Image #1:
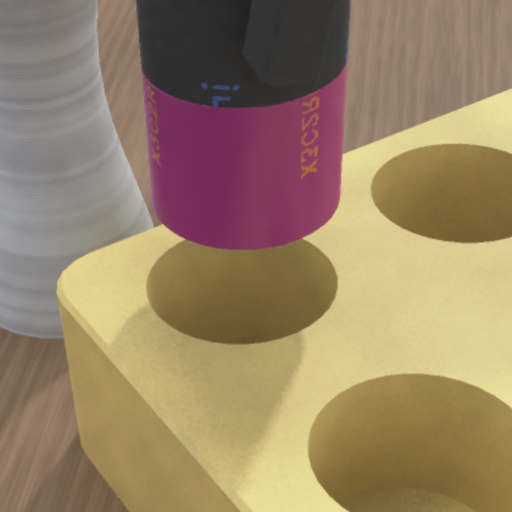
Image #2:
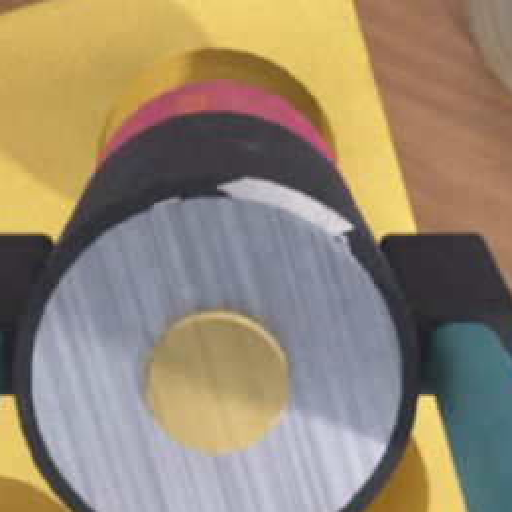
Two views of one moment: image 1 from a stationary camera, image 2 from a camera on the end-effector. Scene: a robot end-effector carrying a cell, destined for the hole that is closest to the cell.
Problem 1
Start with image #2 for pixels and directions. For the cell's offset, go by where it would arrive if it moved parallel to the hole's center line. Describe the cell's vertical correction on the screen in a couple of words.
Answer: Move it up
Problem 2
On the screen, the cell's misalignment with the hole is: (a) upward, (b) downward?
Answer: (b) downward
